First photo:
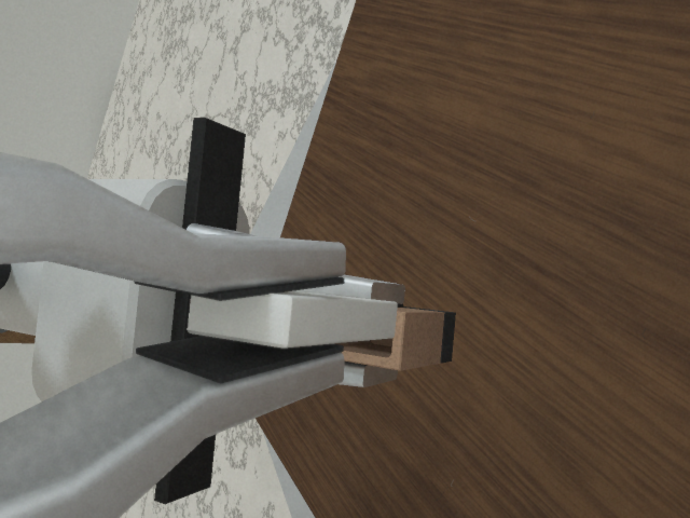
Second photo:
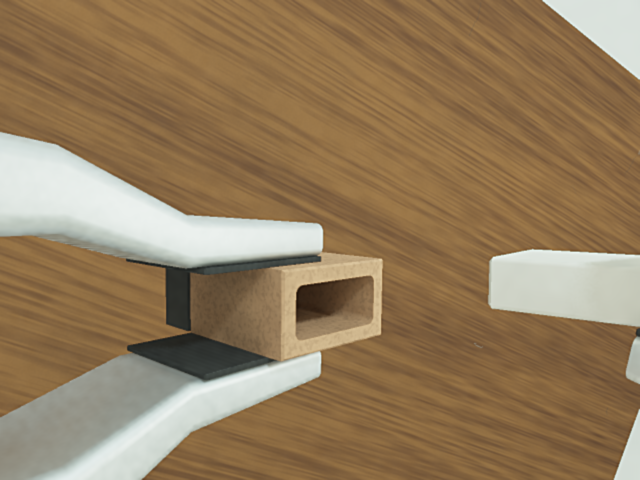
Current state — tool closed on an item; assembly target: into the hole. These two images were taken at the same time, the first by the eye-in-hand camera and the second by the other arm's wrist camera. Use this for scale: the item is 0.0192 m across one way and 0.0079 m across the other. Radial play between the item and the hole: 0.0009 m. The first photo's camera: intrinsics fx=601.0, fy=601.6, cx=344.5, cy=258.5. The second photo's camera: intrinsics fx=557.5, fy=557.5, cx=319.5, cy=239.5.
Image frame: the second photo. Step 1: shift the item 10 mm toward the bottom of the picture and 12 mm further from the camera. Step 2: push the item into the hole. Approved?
No. That move goes the wrong way. Swing the item's tail end 5.2° nearer to the camera, pivoting on its tip. Shift the item 10 mm toward the bottom of the picture and 12 mm nearer to the camera. Then slide it straight in.
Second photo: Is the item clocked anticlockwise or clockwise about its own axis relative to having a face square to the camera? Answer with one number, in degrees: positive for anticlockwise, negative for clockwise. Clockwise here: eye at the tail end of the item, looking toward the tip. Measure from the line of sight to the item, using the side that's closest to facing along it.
+7.7
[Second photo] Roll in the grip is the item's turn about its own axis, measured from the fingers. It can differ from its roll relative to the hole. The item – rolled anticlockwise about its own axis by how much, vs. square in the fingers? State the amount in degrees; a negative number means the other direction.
-0.8
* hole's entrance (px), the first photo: (358, 335)
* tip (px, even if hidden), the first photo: (357, 315)
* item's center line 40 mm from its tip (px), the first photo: (256, 315)
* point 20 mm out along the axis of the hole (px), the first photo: (318, 337)
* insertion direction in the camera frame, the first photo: [0.52, 0.08, 0.85]
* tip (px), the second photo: (510, 276)
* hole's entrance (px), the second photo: (337, 306)
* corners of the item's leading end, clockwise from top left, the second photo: (489, 260), (529, 252), (528, 290), (488, 304)
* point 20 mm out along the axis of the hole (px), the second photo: (430, 324)
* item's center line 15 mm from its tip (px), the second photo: (609, 285)
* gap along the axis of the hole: 26 mm
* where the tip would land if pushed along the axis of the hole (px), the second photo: (385, 262)
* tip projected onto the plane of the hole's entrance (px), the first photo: (406, 315)
